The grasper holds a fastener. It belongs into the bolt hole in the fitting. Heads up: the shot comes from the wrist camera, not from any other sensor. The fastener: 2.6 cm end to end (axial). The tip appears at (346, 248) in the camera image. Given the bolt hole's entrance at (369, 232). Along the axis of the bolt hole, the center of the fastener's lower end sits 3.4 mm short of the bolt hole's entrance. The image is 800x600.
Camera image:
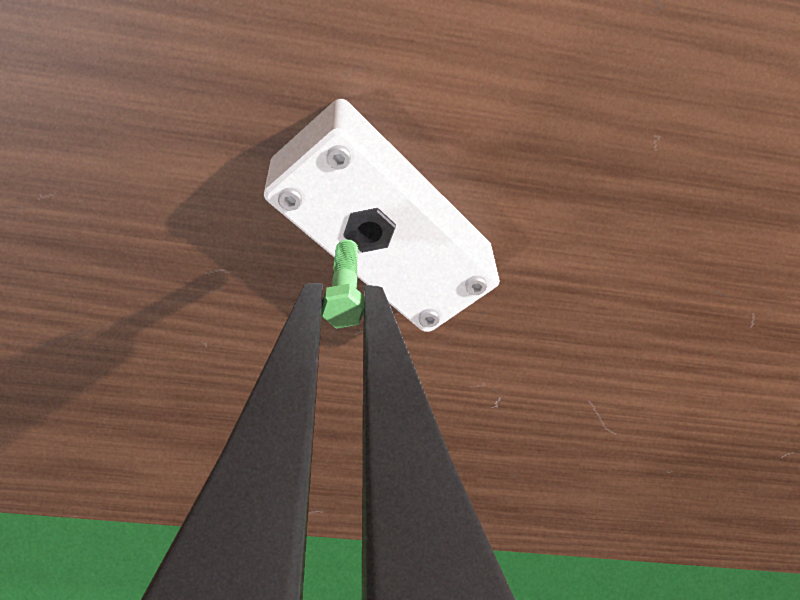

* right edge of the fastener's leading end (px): (358, 249)
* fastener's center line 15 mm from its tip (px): (344, 283)
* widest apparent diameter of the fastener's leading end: 23 px
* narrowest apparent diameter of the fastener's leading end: 19 px
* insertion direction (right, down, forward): [-0.04, -0.62, 0.79]
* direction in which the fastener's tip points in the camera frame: [-0.02, -0.60, 0.80]
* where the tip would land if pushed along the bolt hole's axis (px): (347, 241)

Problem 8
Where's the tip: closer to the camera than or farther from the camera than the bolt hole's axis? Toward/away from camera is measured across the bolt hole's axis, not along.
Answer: farther

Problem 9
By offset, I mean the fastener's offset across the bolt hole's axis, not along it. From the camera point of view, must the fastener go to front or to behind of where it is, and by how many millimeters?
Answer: To front, 2.8 mm

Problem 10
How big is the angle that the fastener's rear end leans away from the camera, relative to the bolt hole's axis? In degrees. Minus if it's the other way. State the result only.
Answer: -1

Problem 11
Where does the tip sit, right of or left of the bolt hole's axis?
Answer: left

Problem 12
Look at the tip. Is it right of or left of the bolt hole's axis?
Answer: left
